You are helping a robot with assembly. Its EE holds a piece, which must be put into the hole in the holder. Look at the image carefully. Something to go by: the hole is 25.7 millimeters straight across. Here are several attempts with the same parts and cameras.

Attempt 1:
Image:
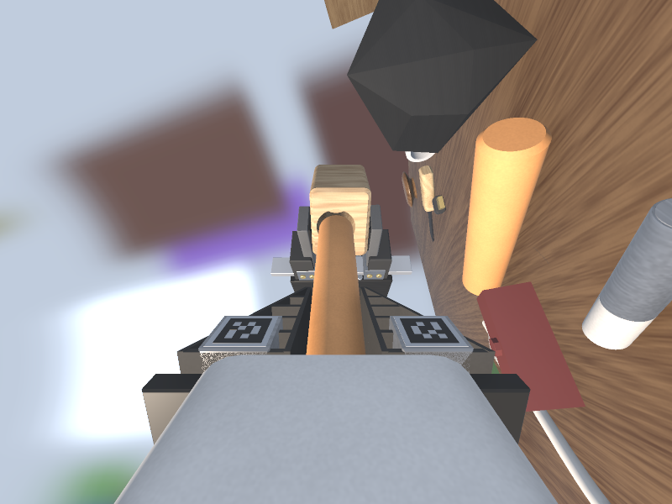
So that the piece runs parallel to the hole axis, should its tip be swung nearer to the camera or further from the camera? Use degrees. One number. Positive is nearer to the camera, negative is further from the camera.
0

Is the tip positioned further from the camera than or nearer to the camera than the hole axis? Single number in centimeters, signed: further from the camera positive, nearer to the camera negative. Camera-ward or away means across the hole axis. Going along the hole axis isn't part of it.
0.00

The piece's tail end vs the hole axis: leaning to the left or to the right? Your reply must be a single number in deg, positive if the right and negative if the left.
0
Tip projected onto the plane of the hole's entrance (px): (336, 227)

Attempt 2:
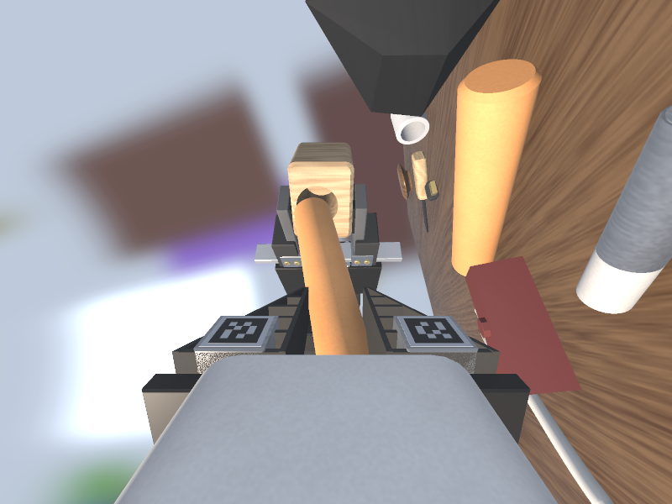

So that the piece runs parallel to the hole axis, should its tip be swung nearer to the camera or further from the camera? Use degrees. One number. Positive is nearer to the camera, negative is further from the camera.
-11

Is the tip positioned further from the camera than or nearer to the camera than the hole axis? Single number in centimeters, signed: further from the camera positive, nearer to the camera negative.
+0.24

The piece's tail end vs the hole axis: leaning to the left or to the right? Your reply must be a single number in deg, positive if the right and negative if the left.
+14
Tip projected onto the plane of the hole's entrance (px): (312, 208)
